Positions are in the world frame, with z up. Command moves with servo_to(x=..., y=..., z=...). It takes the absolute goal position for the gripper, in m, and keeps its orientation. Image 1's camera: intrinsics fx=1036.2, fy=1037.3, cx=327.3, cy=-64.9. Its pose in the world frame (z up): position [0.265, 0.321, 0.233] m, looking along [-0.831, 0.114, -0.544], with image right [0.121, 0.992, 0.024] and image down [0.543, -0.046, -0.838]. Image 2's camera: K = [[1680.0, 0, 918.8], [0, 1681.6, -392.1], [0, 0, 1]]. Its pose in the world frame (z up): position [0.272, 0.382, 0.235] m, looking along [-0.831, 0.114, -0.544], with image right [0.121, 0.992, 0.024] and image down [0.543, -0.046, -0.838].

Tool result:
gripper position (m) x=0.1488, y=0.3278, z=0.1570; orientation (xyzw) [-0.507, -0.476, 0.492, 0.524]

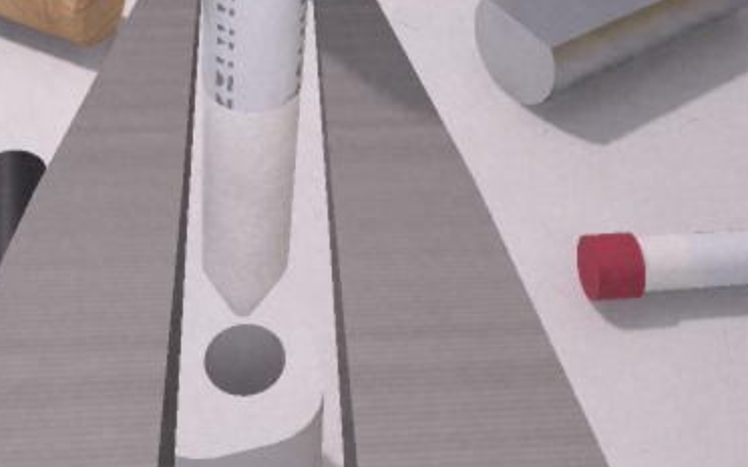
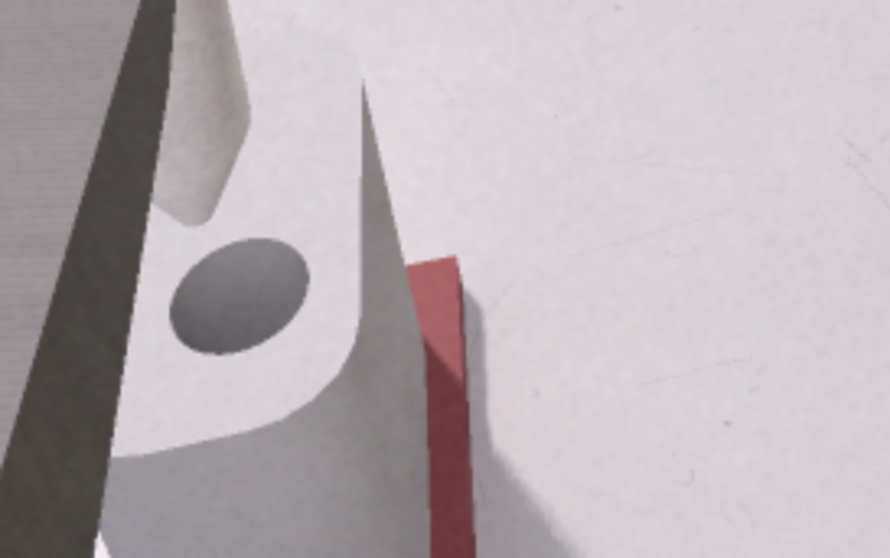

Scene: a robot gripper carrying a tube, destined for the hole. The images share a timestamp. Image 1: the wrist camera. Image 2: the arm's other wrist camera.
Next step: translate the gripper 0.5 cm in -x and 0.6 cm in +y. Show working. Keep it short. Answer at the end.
Now at x=0.1488, y=0.3278, z=0.1570
Move by x=-0.0050, y=0.0060, z=0.0000
x: 0.1488 - 0.0050 = 0.1438
y: 0.3278 + 0.0060 = 0.3338
z: 0.1570 + 0.0000 = 0.1570
Answer: servo_to(x=0.1438, y=0.3338, z=0.1570)
